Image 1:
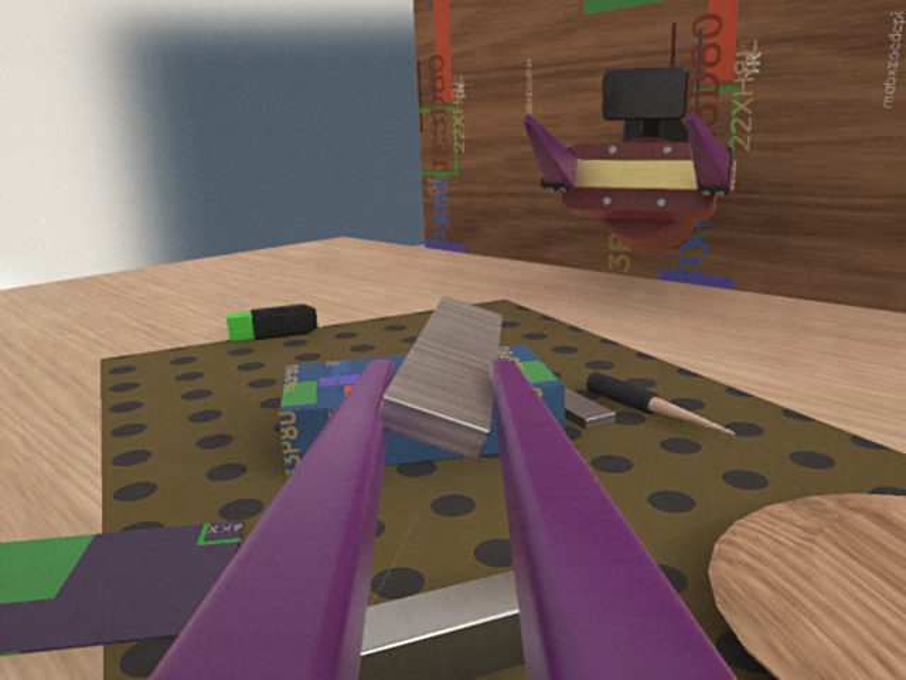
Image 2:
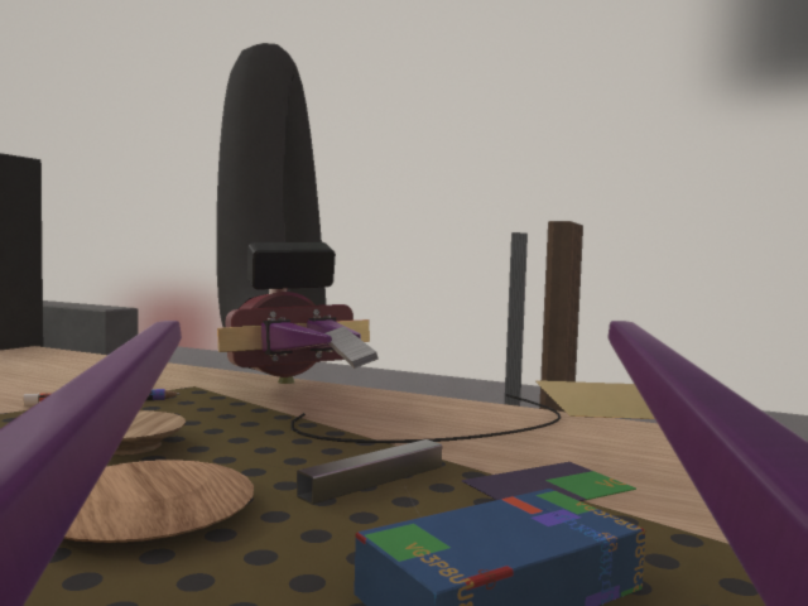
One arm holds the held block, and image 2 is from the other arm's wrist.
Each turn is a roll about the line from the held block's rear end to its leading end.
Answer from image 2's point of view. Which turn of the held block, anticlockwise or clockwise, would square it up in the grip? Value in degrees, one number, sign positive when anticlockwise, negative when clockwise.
-17.6
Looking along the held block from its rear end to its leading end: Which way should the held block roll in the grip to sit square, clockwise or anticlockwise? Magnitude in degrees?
Anticlockwise, 17.6 deg
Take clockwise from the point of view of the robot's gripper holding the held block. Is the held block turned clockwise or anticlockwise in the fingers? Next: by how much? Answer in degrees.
Clockwise, 17.6 deg
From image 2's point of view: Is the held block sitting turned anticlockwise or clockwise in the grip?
Anticlockwise
